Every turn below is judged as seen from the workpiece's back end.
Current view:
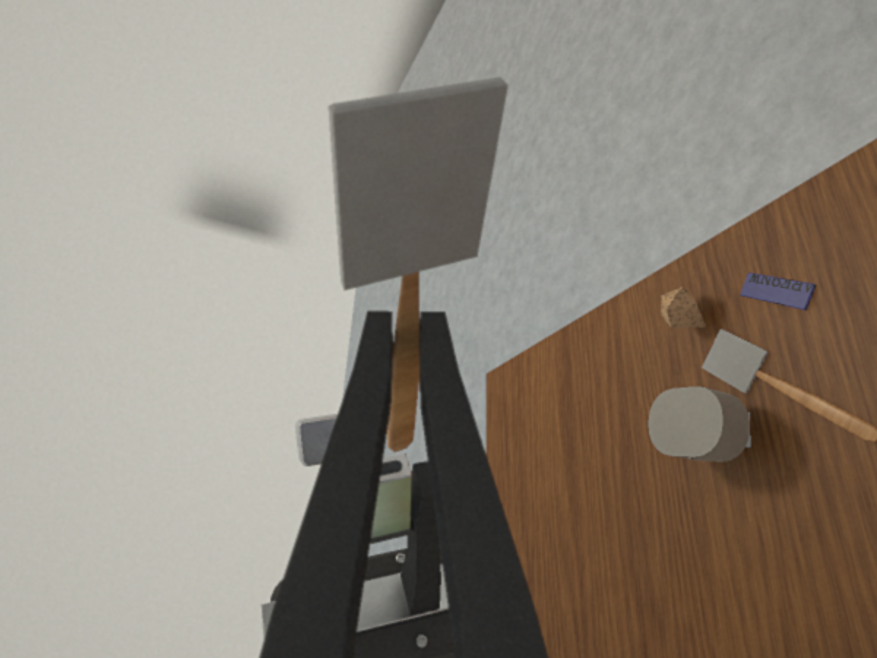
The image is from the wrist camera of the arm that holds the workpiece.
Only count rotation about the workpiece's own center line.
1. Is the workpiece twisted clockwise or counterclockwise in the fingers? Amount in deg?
22° counterclockwise

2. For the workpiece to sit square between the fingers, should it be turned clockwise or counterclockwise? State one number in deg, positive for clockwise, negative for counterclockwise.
+22
